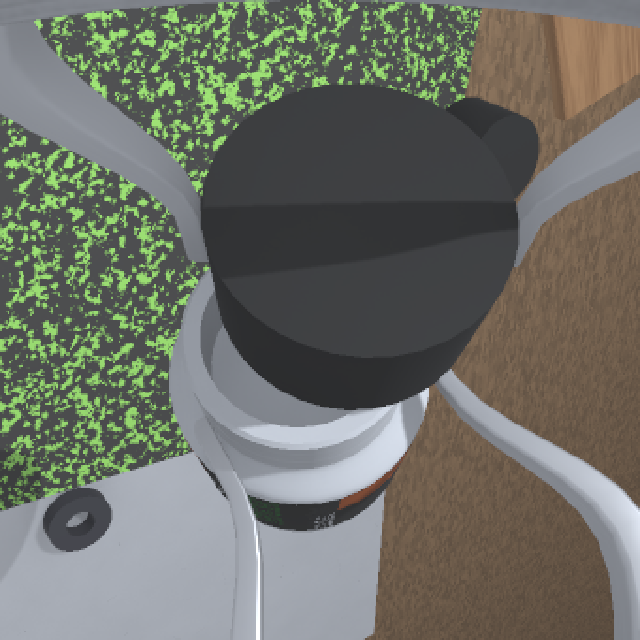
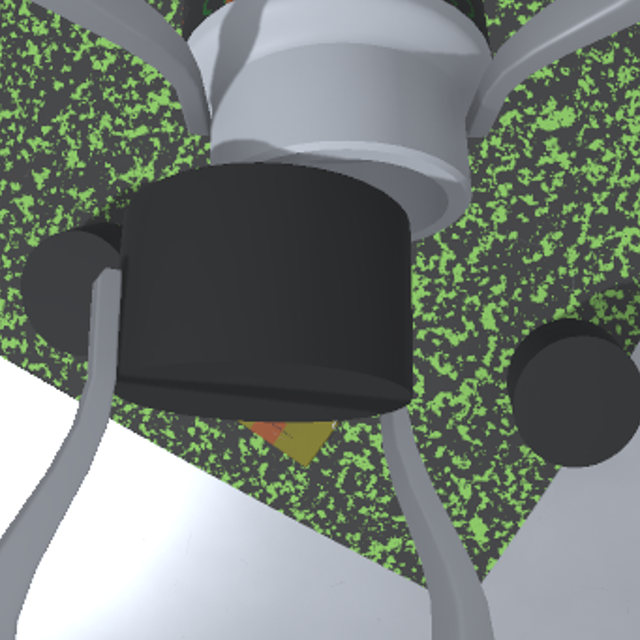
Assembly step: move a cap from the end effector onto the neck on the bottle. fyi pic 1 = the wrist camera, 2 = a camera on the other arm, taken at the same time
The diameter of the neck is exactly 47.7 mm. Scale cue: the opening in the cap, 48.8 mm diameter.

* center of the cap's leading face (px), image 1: (348, 284)
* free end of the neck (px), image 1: (297, 332)
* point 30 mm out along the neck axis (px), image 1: (294, 266)
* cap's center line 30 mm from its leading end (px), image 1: (361, 211)
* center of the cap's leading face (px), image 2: (266, 228)
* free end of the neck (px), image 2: (340, 207)
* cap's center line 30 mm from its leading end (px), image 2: (260, 389)
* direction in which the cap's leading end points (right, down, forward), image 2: [0.04, -0.98, 0.21]
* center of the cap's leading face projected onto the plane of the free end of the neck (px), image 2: (266, 214)
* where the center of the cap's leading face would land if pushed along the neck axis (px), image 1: (347, 290)

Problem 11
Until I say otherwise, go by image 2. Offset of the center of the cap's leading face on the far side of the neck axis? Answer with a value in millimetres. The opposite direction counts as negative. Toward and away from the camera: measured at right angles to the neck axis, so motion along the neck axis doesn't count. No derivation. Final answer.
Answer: 3.3

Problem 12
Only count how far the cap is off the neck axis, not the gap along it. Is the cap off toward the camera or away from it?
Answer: away

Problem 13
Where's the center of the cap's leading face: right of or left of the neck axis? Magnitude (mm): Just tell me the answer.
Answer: left, 13.5 mm

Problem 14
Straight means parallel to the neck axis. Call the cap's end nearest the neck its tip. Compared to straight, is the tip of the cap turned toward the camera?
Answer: No

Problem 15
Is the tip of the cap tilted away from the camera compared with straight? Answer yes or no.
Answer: yes

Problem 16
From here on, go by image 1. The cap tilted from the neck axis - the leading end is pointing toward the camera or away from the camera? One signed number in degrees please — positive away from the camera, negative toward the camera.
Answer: 1
